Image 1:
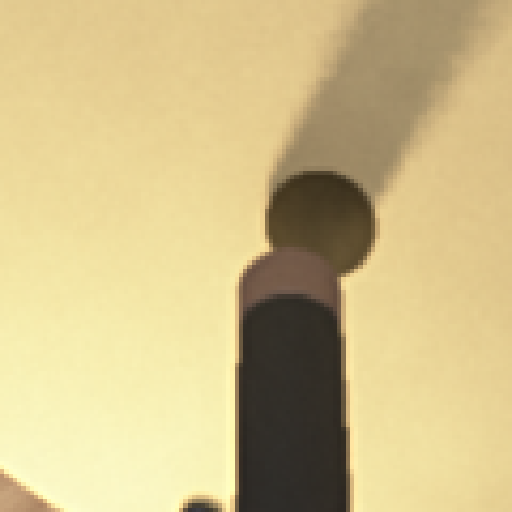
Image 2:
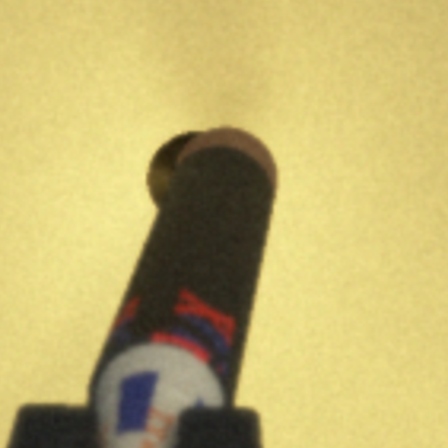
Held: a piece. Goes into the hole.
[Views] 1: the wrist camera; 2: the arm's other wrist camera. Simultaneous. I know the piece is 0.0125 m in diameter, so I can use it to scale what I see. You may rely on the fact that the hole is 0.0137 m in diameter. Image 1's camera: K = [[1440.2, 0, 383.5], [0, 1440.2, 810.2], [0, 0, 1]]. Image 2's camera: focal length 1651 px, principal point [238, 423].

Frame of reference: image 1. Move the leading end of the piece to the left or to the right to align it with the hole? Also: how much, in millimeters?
Right, 2.7 mm
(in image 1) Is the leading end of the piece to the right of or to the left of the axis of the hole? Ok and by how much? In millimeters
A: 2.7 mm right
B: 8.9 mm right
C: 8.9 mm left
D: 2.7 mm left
D
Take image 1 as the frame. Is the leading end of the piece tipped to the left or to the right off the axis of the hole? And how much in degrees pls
Left, 5.6 degrees
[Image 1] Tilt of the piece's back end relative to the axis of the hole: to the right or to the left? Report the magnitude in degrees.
Right, 5.6 degrees
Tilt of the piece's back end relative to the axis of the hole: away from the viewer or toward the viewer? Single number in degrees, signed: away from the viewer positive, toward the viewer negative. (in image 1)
+9.0
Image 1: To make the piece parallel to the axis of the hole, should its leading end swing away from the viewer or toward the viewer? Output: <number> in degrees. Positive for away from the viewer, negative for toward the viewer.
+9.0
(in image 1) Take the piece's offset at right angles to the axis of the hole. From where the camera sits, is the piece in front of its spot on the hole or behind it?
behind
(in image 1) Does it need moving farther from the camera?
No.
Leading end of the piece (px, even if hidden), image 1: [289, 288]
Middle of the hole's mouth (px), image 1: [320, 227]
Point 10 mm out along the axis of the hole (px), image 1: [315, 266]
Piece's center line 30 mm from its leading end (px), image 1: [292, 466]
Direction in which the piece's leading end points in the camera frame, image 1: [-0.05, -0.84, 0.55]
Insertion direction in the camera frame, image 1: [0.03, -0.73, 0.68]
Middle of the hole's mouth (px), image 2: [200, 181]
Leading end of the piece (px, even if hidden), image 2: [227, 175]
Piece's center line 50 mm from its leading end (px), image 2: [180, 332]
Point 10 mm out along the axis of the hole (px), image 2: [198, 219]
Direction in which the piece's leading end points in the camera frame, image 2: [0.08, -0.42, 0.90]
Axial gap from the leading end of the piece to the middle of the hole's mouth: 7.0 mm
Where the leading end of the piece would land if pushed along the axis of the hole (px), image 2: [228, 149]
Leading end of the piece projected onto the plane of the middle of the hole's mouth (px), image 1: [293, 260]
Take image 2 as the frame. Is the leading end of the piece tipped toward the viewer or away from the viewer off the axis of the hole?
Away
